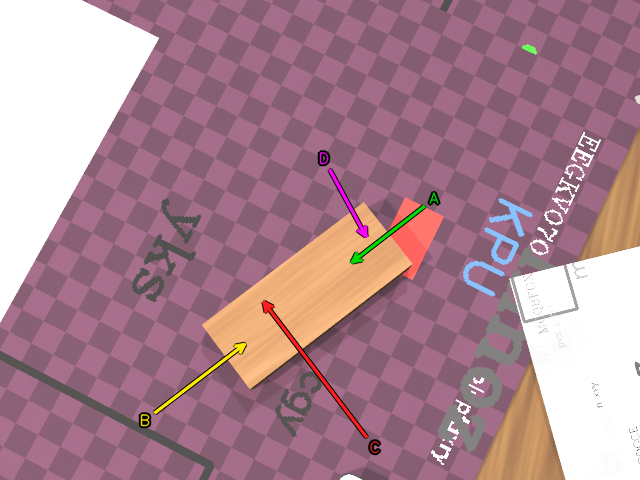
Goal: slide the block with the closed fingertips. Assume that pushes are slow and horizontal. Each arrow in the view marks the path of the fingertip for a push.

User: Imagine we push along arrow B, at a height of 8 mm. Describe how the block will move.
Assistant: It slides along with almost no turn.
